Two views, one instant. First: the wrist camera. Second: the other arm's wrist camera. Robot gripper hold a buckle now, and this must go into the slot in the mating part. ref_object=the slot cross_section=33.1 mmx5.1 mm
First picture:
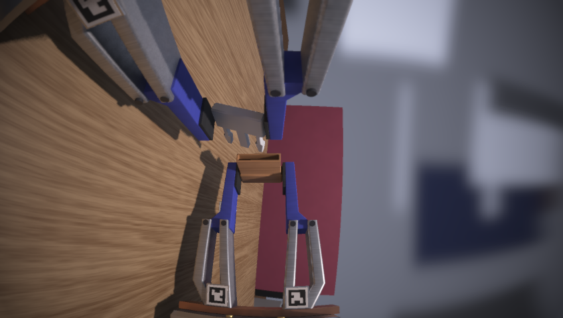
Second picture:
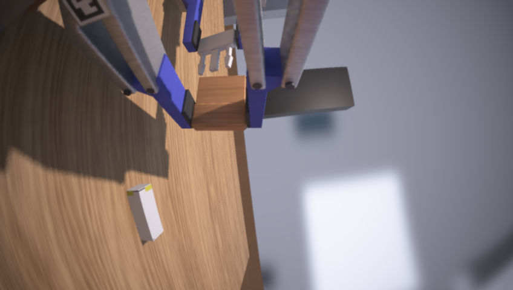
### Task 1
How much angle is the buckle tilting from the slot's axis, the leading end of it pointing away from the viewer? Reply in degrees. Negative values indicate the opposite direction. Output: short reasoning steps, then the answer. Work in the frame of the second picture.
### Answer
Leading end at (213, 70)
30 mm back along its center line: (216, 43)
If it were straight, that would be at (217, 44)
The difference has a component of 0.1 px toward the viewer
At about 0.73 px/mm, that's 0.1 / 0.73 = 0.1 mm
Its tail end leans asin(0.1 / 30) = 0° that way
=> 0
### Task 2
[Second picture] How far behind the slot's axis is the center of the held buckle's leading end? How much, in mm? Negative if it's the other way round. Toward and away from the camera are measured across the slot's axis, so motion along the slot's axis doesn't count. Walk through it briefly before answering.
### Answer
The second picture: leading end at (213, 70), slot at (222, 78)
The first picture: leading end at (245, 145), slot at (258, 157)
Let g be the gap along the axis, d the offset away from the second picture's camera, and s the offset to the right in the second picture
s ≈ -7.8 mm
In the second picture it looks 5.8 mm out along the axis: 0.84 g - 0.54 d - 0.02 s = 5.8
In the first picture it looks 10.9 mm out along the axis: 0.5 g + 0.87 d + 0.03 s = 10.9
Solving: g = 10.9 mm, d = 6.5 mm
=> 6.5
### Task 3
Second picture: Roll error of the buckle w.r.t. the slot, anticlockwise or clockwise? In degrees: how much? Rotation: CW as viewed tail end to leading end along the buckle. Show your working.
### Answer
Across its leading end, its midline runs from (198, 74) to (229, 66)
Matched to the slot, that would run from (196, 71) to (231, 69)
So it's rolled about 18° clockwise
=> 18 deg clockwise
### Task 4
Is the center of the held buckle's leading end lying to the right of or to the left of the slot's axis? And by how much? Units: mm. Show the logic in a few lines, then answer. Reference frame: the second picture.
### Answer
Leading end at (213, 70), slot at (222, 78)
Gap along the axis ≈ 11.0 mm
Pushed straight in, it lands at (212, 81)
Its miss has a component of 10.0 px to the left
Scale that way ≈ 1.27 px/mm
Offset = 10.0 / 1.27 = 7.9 mm
=> 7.9 mm left
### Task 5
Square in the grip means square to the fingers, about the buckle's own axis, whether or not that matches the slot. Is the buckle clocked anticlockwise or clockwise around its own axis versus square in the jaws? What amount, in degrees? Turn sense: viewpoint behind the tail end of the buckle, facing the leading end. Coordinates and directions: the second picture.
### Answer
18 deg clockwise
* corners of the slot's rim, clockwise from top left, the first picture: (238, 154), (279, 154), (279, 159), (237, 160)
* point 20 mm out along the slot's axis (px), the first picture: (255, 143)
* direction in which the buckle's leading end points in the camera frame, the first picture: [0.00, 0.49, 0.87]
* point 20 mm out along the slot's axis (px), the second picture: (224, 58)
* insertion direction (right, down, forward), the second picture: [0.00, 0.96, -0.27]
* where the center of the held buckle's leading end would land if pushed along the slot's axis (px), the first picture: (247, 152)
